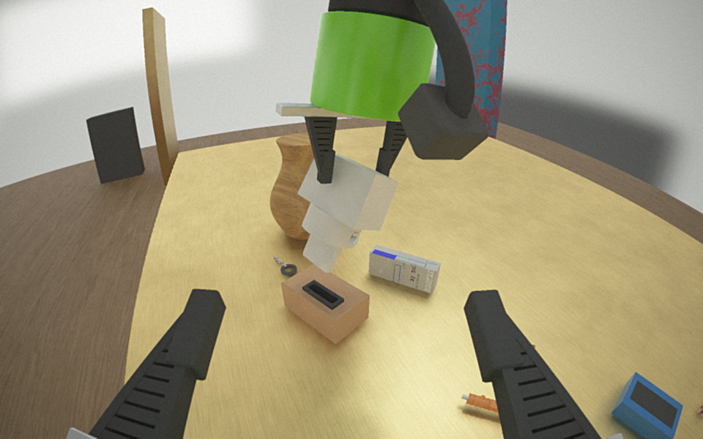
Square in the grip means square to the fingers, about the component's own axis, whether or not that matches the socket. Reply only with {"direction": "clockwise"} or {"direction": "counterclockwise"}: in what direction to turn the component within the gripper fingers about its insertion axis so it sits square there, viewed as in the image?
{"direction": "clockwise"}
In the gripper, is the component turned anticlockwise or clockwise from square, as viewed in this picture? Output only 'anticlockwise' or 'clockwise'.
anticlockwise
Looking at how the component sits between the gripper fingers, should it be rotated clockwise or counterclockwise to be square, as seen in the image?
Clockwise
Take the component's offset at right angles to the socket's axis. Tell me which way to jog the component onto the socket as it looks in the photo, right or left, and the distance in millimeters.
Right, 3.2 millimeters
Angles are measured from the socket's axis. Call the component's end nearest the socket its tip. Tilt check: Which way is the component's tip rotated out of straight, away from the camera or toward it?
The tip is rotated 12° toward the camera.
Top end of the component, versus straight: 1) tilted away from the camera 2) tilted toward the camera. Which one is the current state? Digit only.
1
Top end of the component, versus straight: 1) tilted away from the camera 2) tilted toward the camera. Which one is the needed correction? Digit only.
2
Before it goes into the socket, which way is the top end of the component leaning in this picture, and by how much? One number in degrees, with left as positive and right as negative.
-25°
